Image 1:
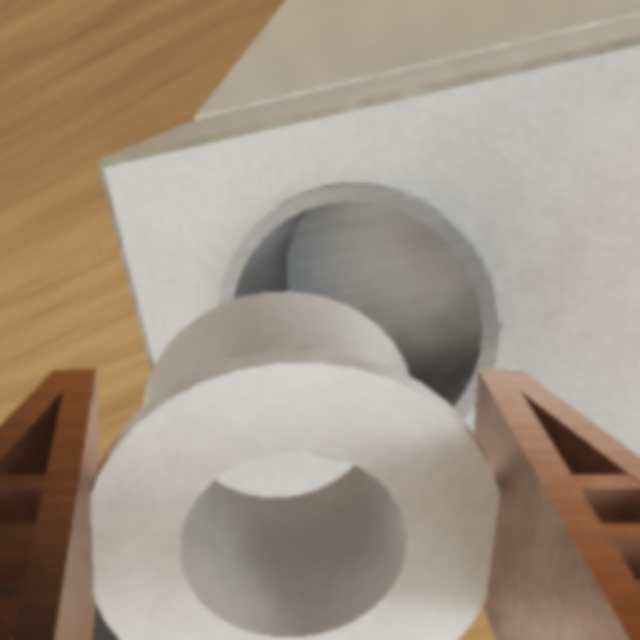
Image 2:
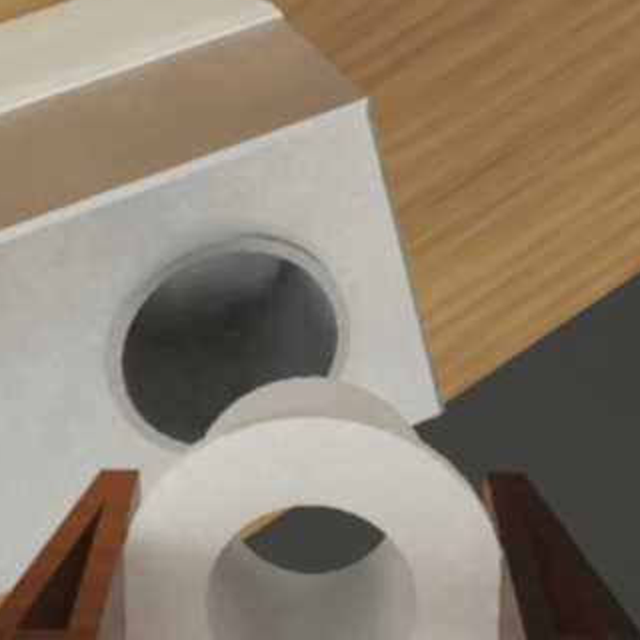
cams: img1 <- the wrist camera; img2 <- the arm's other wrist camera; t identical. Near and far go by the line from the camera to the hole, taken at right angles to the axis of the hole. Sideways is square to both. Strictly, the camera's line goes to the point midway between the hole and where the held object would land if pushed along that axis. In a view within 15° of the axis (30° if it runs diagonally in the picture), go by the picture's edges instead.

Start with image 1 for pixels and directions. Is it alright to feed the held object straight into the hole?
No. Swing the held object's rear end 17° to the left and 12° toward the top of the picture, pivoting on its leading end. Then guide it straight in.
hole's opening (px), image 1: (353, 328)
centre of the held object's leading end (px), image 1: (278, 414)
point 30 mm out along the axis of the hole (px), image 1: (287, 408)
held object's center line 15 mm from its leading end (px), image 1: (288, 505)
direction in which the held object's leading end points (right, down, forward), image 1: [0.00, -0.52, 0.86]
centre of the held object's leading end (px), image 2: (311, 492)
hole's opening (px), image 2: (232, 352)
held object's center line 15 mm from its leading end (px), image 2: (311, 566)
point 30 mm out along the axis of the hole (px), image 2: (303, 499)
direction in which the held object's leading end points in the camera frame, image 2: [0.02, -0.18, 0.98]
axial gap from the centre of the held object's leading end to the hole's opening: 30.0 mm
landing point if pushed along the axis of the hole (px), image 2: (239, 346)
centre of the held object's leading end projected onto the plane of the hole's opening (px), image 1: (345, 333)
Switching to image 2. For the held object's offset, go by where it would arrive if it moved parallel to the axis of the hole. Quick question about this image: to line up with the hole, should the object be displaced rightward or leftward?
It should be displaced leftward.
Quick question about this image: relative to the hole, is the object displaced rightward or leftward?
It's displaced rightward.
